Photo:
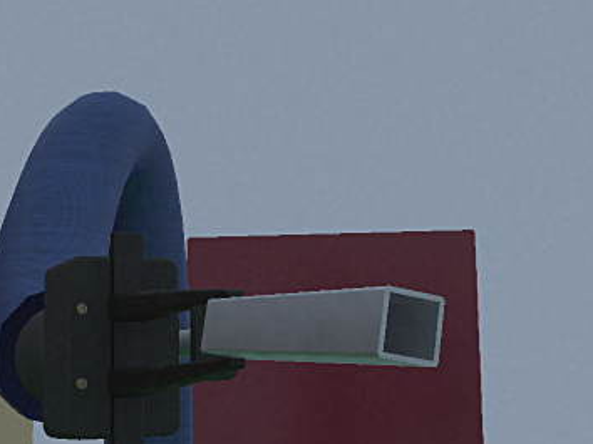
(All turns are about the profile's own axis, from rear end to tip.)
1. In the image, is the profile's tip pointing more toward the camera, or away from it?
toward
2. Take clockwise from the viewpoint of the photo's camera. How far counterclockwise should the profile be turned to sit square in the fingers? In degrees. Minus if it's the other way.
+9.6
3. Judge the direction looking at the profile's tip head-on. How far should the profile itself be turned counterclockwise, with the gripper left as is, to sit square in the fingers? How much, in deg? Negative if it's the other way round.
+9.6
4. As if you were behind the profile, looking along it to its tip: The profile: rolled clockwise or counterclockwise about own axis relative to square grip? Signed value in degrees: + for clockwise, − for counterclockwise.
-9.6
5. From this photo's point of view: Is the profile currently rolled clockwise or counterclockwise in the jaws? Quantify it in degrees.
9.6 degrees clockwise
